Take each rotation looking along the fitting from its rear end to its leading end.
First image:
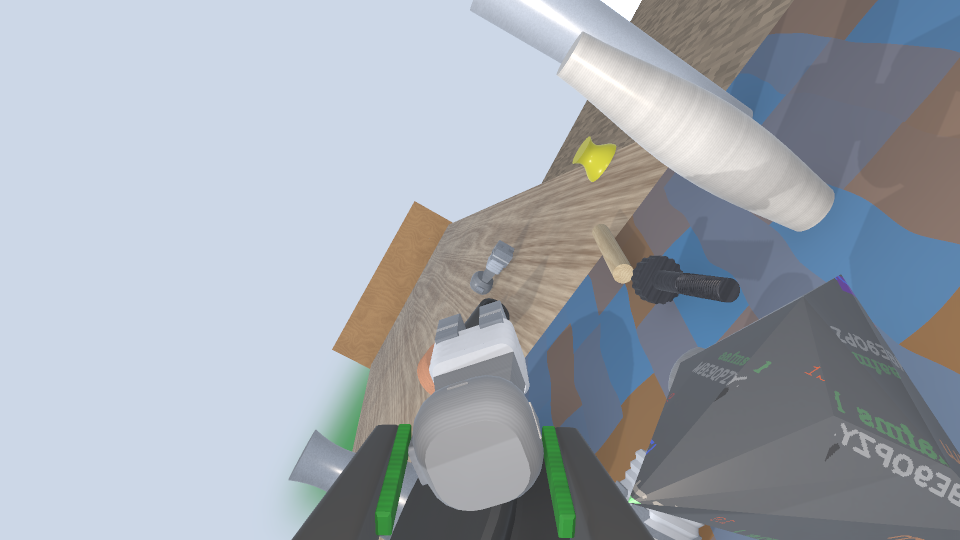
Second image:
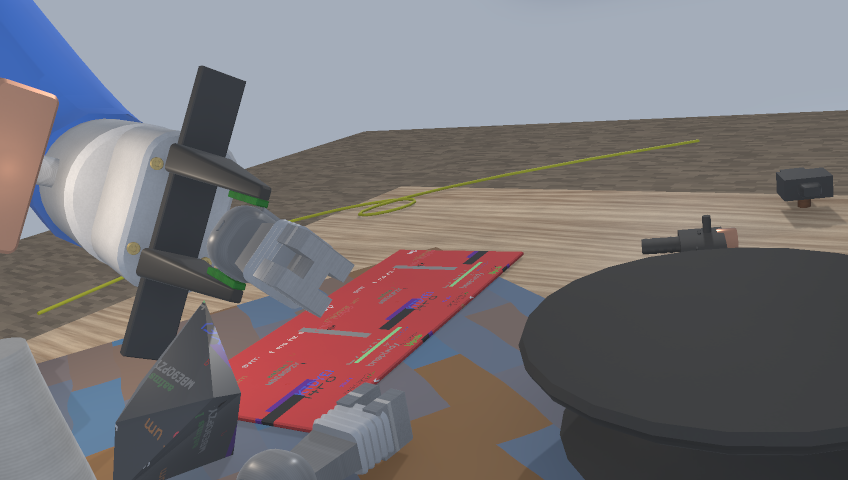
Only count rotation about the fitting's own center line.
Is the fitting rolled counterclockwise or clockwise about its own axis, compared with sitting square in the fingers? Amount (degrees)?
20° counterclockwise
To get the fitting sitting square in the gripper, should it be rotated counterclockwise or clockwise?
clockwise
